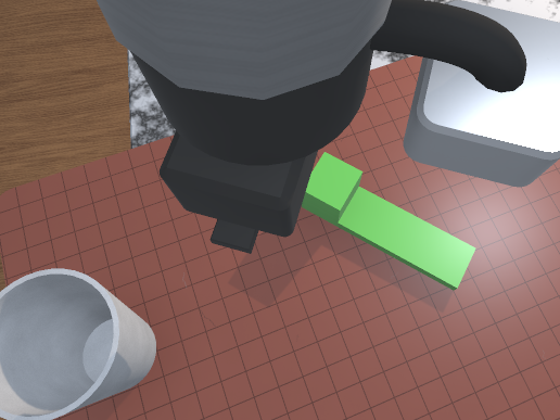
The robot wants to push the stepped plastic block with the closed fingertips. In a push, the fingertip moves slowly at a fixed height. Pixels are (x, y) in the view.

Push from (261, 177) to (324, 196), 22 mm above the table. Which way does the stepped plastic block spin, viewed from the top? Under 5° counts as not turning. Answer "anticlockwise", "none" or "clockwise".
none
